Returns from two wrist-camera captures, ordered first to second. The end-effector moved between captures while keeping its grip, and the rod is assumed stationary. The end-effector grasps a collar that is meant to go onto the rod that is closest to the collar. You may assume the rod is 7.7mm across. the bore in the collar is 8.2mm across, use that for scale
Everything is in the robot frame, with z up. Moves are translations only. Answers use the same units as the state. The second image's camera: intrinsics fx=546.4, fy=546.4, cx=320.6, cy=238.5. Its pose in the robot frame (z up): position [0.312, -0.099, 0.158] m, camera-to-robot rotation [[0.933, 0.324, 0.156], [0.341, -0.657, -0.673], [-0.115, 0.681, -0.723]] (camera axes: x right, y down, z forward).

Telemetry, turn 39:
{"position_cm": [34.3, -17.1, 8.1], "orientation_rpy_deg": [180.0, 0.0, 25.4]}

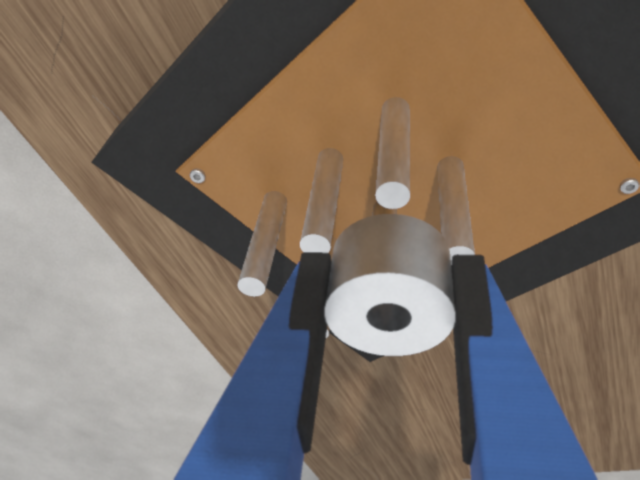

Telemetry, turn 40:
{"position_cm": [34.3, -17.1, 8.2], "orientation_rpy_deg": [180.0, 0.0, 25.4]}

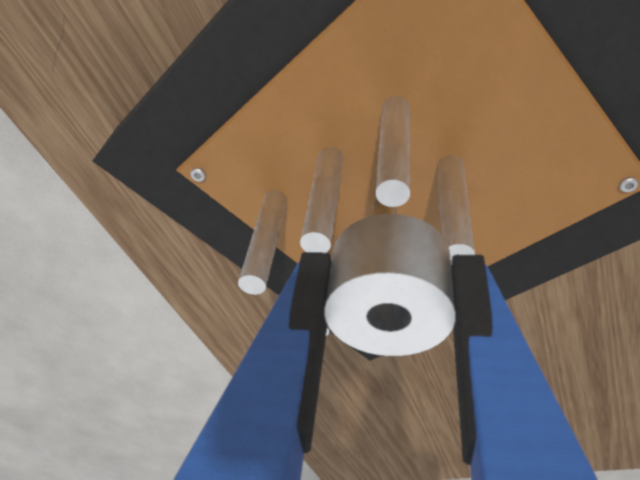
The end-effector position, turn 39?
[34.3, -17.1, 8.1]
